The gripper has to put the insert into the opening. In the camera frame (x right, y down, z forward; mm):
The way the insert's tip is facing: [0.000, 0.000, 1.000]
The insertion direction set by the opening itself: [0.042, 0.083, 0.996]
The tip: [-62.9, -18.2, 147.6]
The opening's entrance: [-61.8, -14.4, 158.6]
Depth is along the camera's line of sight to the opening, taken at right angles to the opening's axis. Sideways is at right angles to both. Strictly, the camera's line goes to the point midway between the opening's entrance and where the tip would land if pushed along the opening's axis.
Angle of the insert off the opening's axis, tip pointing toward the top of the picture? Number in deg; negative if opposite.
3

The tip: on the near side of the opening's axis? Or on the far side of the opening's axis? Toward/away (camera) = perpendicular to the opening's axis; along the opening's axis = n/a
Far side

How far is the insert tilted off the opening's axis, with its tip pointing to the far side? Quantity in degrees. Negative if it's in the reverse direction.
4
